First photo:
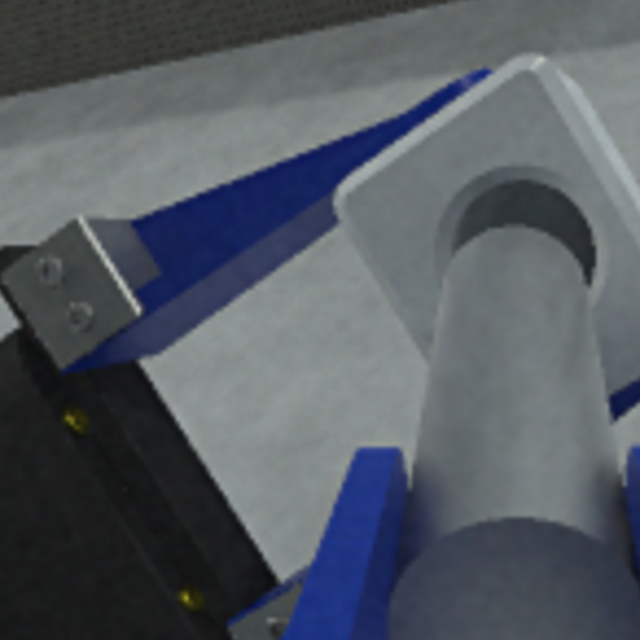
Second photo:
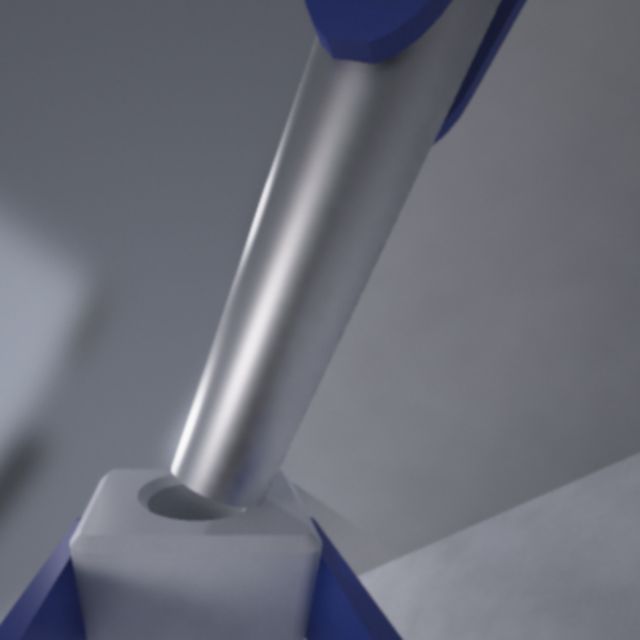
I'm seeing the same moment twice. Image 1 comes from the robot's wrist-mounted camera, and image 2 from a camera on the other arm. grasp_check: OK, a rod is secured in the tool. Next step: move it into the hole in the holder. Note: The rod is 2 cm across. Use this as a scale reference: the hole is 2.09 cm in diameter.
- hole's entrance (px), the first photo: [519, 257]
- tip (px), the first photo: [514, 297]
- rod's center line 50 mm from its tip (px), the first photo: [515, 464]
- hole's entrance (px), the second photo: [195, 493]
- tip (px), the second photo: [218, 482]
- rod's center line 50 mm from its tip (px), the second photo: [340, 179]
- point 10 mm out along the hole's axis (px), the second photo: [195, 447]
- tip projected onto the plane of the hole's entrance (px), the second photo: [217, 499]
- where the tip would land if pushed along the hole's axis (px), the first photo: [519, 296]
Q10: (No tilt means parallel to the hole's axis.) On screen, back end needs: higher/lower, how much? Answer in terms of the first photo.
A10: Higher, 16°
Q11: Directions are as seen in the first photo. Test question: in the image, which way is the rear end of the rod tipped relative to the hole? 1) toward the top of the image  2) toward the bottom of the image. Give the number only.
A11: 2
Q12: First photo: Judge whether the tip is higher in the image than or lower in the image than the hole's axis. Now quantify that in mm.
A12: lower, 5.4 mm
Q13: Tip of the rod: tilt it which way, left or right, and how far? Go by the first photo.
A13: 11° to the right
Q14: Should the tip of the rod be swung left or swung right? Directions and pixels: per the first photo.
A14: It should be swung right.
